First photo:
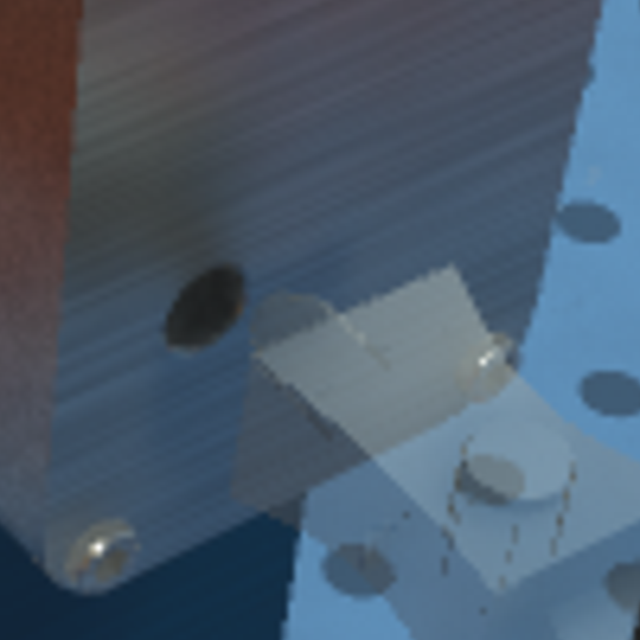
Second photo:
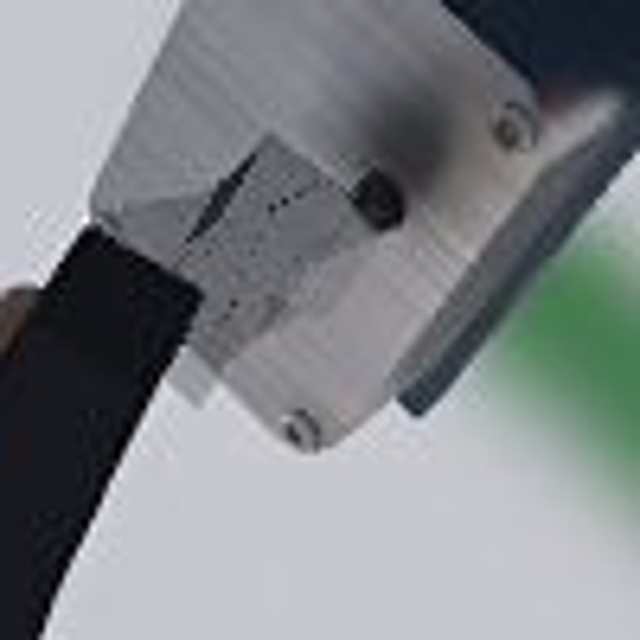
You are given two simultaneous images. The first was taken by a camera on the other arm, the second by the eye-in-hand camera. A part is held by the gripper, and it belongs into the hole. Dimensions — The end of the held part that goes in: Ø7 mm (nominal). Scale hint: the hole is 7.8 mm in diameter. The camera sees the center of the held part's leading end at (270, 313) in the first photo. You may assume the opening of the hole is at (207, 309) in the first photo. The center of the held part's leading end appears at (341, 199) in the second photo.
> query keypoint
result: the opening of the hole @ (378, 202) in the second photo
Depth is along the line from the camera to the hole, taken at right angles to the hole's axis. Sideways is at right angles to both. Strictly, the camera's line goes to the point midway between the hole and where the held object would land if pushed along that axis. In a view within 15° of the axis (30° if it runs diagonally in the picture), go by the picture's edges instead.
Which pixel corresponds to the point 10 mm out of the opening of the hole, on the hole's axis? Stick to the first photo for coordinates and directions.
(288, 384)

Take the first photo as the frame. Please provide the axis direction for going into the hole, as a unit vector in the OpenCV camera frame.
[-0.57, -0.59, 0.58]

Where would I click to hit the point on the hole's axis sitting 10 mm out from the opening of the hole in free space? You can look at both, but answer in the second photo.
(333, 228)

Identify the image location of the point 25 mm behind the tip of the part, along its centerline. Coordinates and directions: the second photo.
(221, 271)

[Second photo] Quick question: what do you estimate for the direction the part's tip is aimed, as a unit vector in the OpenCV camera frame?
[0.37, -0.34, 0.86]

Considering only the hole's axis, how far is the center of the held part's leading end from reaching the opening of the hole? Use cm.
0.4 cm

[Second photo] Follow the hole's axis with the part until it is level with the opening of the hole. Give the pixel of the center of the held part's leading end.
(357, 190)

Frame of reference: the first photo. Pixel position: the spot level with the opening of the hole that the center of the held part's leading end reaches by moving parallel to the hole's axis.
(240, 286)

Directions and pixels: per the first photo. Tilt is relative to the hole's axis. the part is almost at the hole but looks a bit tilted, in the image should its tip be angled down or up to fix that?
its tip should be angled down.

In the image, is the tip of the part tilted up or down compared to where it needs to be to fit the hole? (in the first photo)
up

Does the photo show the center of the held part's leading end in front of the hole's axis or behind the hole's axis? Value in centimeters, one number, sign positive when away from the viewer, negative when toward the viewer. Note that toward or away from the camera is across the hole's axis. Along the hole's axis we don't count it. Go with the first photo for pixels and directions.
0.1

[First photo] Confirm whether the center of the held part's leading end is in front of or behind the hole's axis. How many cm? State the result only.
behind, 0.1 cm
